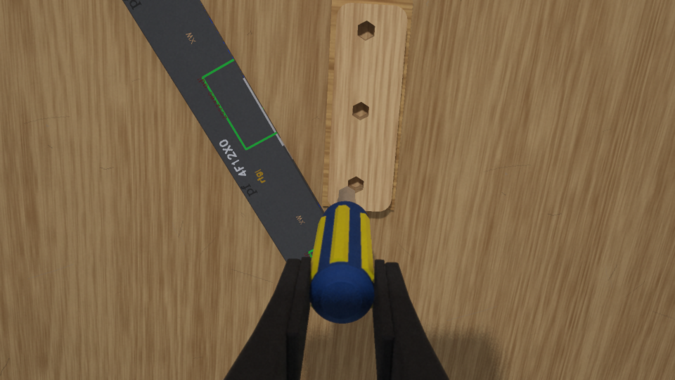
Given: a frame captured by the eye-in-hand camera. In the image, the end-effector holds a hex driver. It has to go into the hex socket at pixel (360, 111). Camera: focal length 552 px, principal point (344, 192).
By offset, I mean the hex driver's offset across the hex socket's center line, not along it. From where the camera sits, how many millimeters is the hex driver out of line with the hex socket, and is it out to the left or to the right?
5.5 mm, to the left

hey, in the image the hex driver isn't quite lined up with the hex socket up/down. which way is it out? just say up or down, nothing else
down

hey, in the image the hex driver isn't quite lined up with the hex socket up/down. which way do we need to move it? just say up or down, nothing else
up
